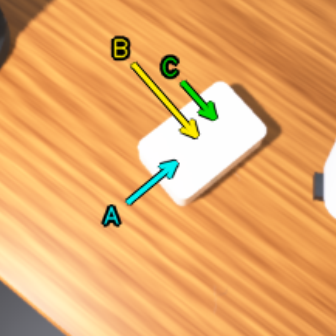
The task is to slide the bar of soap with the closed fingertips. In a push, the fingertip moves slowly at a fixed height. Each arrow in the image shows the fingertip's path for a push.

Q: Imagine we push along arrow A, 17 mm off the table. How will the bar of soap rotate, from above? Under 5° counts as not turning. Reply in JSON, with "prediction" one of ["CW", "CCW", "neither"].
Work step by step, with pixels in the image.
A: The push goes from (128, 201) to (174, 163).
In the image, it goes mostly right.
The center of mass is at (201, 143).
The push's line passes through the center of mass.
Pushing right, through the center of mass, slides it with almost no turn.
Answer: {"prediction": "neither"}
